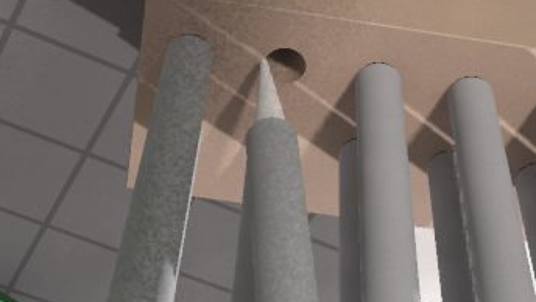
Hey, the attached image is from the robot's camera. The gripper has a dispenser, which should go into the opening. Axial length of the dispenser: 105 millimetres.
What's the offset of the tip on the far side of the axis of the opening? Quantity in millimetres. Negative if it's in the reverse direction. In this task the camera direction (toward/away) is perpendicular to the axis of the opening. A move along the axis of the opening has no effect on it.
-1.9

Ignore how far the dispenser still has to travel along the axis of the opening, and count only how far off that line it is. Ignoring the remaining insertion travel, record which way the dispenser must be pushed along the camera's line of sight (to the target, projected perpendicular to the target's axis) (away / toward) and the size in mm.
Away, 1.9 mm

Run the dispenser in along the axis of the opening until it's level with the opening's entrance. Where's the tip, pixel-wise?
[264, 56]

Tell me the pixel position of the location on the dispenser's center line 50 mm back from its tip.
[279, 221]

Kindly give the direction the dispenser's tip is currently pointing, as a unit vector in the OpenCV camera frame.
[-0.11, -0.50, 0.86]

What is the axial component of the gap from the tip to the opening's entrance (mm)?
2.2 mm

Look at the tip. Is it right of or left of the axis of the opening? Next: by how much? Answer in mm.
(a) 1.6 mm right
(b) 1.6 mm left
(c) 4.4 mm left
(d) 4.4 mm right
c

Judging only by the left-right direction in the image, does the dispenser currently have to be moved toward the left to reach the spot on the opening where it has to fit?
No

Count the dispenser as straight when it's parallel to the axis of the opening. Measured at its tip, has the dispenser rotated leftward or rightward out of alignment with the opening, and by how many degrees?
Leftward, 6°

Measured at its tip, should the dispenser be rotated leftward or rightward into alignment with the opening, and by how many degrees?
Rightward, 6°

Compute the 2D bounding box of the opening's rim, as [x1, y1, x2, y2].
[263, 48, 306, 83]

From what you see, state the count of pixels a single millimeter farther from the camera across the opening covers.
3.9

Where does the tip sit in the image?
[264, 62]

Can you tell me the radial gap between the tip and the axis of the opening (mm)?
4.8 mm
